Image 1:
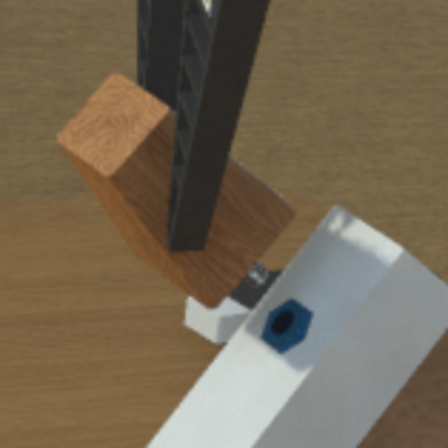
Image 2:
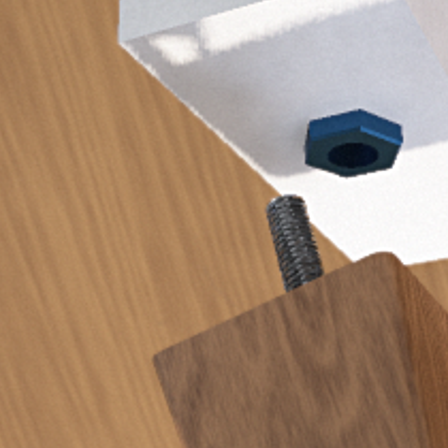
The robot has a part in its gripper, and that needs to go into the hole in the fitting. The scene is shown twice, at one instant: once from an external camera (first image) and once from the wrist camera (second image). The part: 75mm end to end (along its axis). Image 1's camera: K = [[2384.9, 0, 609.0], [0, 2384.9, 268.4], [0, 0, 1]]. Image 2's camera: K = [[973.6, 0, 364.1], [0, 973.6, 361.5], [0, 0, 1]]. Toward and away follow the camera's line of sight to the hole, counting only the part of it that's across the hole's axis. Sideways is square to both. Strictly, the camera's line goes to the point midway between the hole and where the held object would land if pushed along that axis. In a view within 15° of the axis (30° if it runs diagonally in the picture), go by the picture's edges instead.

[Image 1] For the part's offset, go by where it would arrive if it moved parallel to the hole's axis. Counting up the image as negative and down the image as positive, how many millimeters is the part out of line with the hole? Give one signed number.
-5.5 mm
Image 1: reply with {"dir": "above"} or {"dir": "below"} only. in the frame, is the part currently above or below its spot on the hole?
{"dir": "above"}
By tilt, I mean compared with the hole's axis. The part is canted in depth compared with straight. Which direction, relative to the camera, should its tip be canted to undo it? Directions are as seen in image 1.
Toward the camera
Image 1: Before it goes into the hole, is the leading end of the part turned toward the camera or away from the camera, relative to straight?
away
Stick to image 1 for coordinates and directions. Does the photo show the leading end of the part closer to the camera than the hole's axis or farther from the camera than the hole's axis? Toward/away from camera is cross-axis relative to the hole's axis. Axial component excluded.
farther
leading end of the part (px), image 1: (258, 276)
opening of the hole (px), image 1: (282, 322)
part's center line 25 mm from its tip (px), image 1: (212, 229)
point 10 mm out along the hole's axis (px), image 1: (256, 303)
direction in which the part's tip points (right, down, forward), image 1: [0.32, 0.47, 0.82]
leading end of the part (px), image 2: (285, 206)
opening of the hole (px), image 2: (353, 155)
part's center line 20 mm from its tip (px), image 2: (316, 327)
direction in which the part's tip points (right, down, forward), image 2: [-0.24, -0.86, 0.44]
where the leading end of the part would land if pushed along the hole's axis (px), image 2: (285, 150)
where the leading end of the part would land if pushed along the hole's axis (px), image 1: (280, 293)
